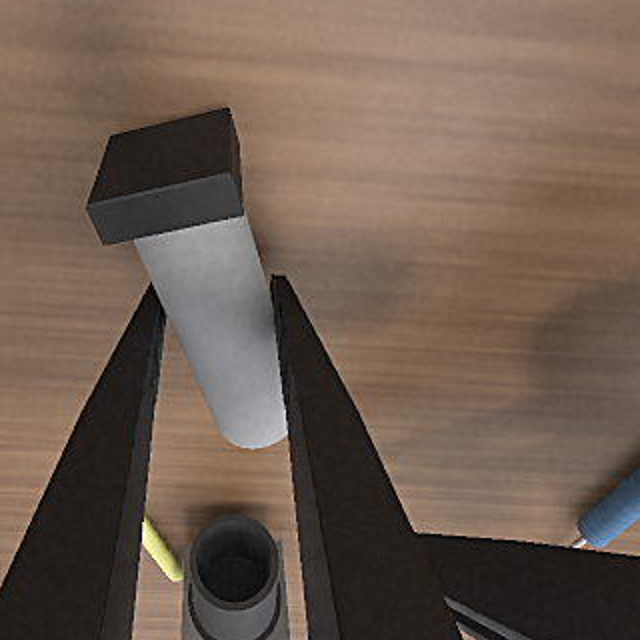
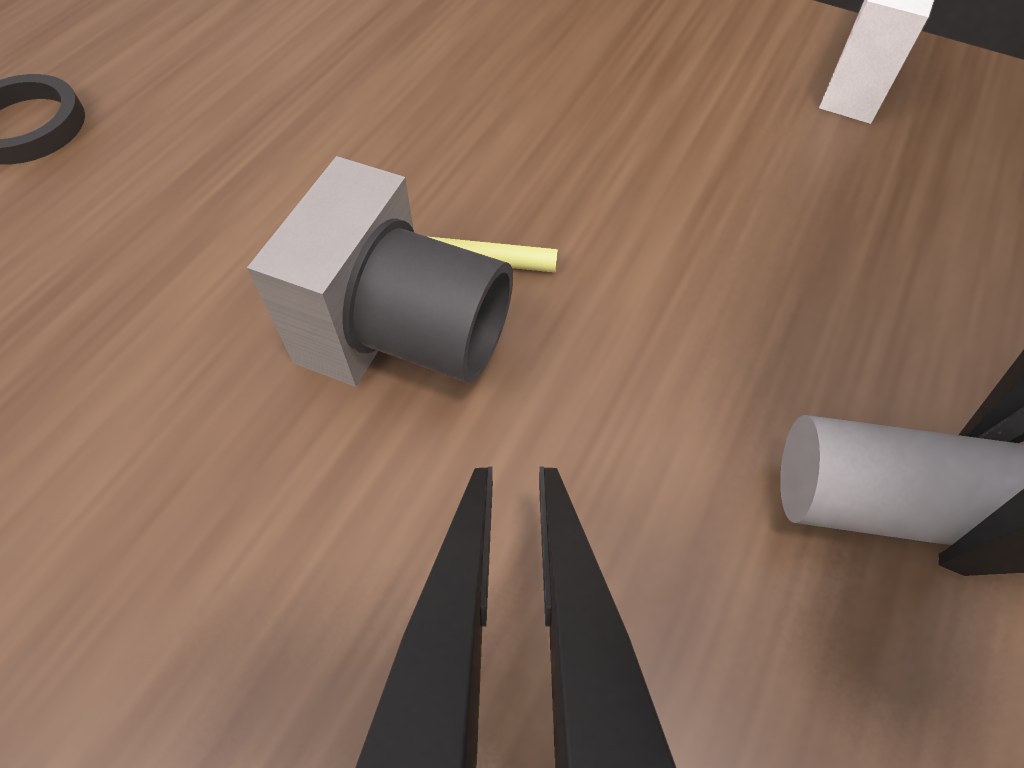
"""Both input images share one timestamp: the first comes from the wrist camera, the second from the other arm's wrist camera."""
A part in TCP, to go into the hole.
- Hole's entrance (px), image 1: (234, 559)
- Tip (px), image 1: (257, 407)
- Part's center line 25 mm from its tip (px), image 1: (234, 346)
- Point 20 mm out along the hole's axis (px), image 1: (233, 530)
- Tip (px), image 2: (798, 468)
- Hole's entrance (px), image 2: (489, 323)
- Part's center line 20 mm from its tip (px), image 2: (890, 481)
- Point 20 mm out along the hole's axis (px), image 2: (566, 350)
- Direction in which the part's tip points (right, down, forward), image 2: [-0.99, -0.13, 0.07]
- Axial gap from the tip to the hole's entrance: 77.8 mm
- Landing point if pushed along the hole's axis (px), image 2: (478, 355)
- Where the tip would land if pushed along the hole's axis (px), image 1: (253, 544)
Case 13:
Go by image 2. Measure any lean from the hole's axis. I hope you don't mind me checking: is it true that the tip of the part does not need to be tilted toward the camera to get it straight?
Yes
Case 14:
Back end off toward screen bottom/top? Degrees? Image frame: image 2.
Toward screen top, 12°
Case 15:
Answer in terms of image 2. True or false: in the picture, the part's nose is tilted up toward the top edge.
False
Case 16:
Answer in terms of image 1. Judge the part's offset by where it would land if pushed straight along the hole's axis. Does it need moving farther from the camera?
No.
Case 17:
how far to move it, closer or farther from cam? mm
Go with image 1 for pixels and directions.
closer, 4.8 mm
